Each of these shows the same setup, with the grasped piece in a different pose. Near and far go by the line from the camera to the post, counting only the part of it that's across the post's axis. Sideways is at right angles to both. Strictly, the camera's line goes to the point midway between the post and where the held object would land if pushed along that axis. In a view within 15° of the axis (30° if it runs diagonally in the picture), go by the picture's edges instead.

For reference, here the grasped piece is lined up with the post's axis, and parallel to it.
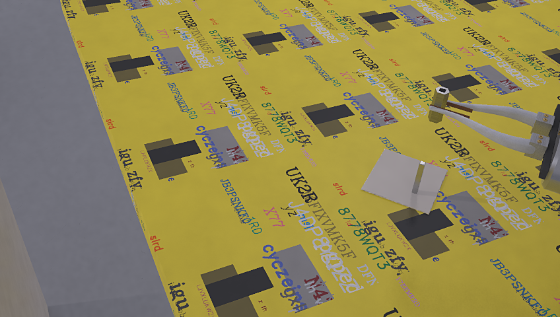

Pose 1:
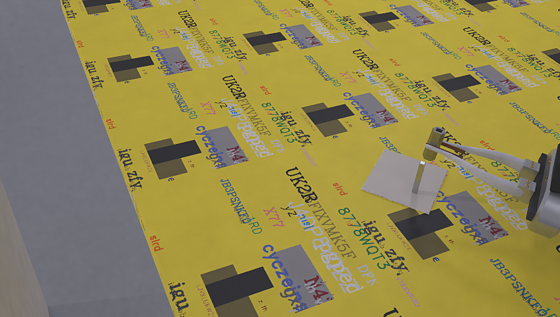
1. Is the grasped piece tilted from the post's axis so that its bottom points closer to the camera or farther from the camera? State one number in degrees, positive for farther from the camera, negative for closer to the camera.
-5

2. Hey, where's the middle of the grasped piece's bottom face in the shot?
[428, 157]

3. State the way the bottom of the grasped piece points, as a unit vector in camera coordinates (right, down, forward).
[-0.16, 0.78, 0.60]

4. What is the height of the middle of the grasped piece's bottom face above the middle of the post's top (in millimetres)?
10 mm
